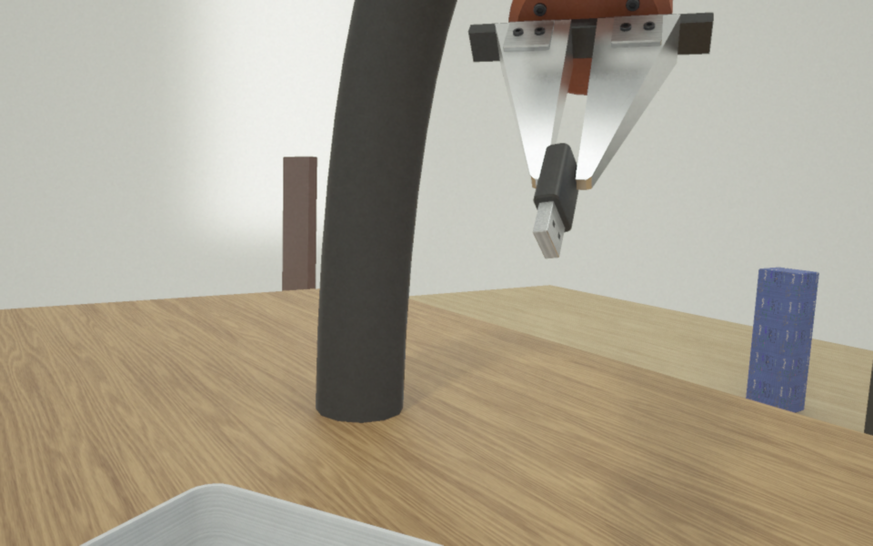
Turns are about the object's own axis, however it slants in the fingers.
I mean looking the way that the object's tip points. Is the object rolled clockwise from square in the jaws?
yes
